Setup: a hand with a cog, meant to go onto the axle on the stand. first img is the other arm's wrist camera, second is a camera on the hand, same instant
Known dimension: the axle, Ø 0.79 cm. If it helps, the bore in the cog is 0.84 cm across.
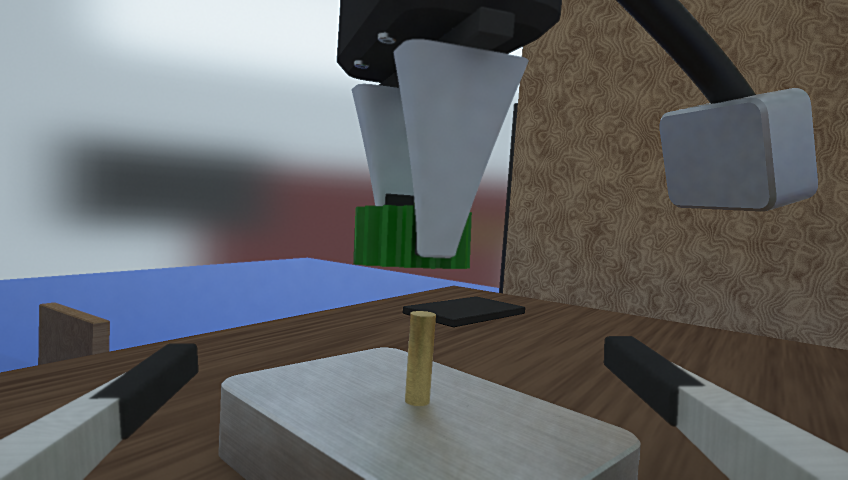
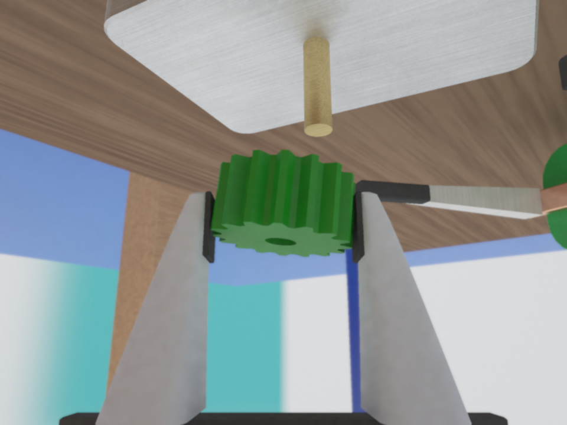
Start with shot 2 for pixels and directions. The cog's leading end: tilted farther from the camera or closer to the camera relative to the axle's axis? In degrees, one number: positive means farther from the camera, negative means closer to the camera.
0.5
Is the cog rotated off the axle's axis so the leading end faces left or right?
Right
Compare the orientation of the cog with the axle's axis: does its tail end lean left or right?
Left
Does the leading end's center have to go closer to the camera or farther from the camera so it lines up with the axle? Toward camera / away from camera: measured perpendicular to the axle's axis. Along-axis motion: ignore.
Closer
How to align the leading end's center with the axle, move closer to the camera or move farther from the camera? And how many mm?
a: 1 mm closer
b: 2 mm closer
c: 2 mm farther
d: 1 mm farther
b
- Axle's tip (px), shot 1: (423, 313)
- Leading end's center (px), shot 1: (411, 266)
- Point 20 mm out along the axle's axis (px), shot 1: (427, 249)
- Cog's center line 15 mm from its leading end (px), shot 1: (413, 219)
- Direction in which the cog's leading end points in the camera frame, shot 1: [-0.04, 1.00, -0.02]
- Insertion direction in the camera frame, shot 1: [-0.07, 0.99, 0.07]
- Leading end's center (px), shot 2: (287, 178)
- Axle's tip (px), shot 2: (318, 130)
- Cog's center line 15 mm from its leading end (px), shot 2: (281, 230)
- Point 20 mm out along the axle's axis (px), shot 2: (320, 198)
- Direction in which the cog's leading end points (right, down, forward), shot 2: [0.10, -0.95, 0.29]
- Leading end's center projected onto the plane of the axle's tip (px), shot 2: (287, 133)
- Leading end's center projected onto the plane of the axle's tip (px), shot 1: (408, 307)
